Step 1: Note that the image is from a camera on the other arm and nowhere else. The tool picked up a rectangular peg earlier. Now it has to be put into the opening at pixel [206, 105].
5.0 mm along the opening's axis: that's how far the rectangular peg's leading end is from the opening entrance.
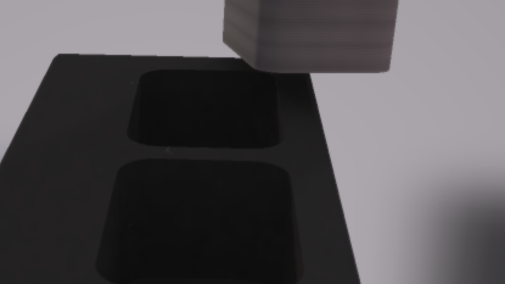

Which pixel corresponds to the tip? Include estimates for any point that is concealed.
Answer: [300, 54]
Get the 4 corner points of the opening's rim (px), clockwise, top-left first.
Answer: [141, 68], [275, 71], [286, 149], [123, 145]
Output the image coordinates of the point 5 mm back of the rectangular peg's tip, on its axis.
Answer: [302, 26]
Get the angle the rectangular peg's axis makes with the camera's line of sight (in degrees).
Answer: 81 degrees
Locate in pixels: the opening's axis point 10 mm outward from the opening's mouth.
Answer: [208, 48]
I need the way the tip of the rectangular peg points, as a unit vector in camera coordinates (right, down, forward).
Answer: [-0.03, 0.90, 0.44]
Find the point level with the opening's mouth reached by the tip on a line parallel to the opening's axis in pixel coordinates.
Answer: [297, 80]
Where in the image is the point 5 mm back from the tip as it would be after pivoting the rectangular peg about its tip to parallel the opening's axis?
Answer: [302, 27]
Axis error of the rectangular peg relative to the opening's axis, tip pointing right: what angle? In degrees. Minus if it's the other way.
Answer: 0
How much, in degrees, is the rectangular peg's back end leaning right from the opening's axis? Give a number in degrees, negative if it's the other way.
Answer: 0
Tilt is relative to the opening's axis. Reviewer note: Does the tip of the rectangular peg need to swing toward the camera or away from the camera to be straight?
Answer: The tip needs to swing 8° away from the camera.
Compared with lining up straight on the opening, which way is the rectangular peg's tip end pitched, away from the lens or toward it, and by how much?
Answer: Toward the lens, 8°
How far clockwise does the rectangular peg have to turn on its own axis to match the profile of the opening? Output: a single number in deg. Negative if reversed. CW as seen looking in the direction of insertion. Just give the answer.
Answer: 11
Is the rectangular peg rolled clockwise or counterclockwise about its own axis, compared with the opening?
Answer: Counterclockwise
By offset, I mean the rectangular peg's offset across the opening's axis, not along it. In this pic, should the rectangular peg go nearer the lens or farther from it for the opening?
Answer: Nearer
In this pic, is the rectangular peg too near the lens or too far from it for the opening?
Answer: Too far
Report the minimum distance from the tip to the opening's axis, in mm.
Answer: 22.4 mm
